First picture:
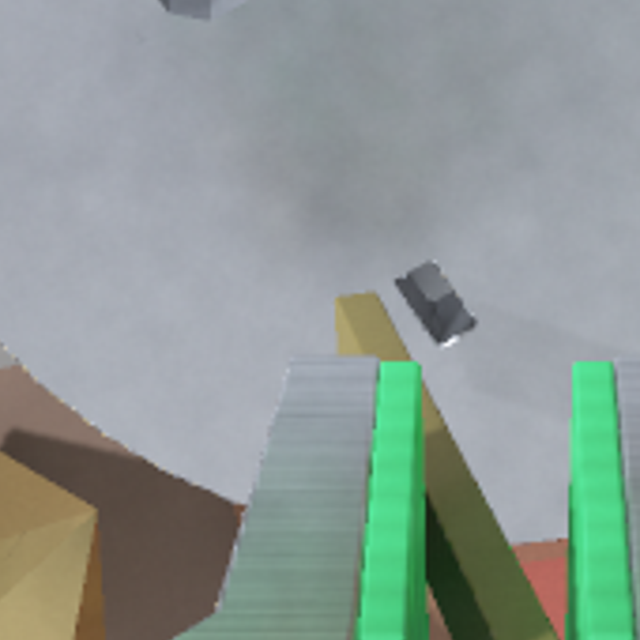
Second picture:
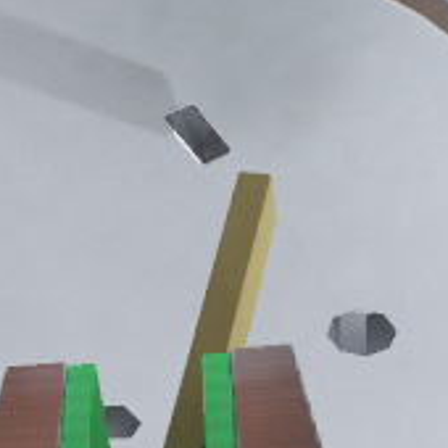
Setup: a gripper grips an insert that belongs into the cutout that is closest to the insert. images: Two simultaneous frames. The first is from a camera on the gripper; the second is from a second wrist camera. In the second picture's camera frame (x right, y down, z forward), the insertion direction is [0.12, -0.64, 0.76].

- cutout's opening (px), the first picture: (435, 305)
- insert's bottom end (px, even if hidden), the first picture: (357, 334)
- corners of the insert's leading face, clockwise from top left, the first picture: (337, 298), (371, 293), (376, 369), (342, 374)
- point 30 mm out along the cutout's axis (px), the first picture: (482, 550)
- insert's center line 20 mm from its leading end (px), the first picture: (417, 460)
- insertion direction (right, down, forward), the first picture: [-0.13, -0.41, 0.90]
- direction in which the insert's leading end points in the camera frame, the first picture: [-0.27, -0.28, 0.92]
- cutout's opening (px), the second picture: (197, 136)
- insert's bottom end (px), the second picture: (258, 193)
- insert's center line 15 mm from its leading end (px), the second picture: (227, 313)
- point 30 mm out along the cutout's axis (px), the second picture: (163, 354)
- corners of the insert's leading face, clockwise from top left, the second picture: (242, 171), (268, 173), (273, 214), (248, 212)
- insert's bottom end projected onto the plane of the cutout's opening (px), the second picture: (262, 151)
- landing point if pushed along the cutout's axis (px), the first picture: (352, 288)
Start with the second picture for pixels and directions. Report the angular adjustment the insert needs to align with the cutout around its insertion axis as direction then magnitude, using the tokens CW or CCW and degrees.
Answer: CCW 29
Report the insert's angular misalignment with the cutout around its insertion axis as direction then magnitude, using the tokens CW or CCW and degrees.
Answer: CW 29
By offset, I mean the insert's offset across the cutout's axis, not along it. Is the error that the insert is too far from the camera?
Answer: Yes
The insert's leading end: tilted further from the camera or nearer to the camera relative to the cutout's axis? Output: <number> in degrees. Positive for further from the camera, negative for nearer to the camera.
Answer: -9
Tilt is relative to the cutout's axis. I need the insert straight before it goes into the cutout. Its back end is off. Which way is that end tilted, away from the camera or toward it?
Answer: Away from the camera.
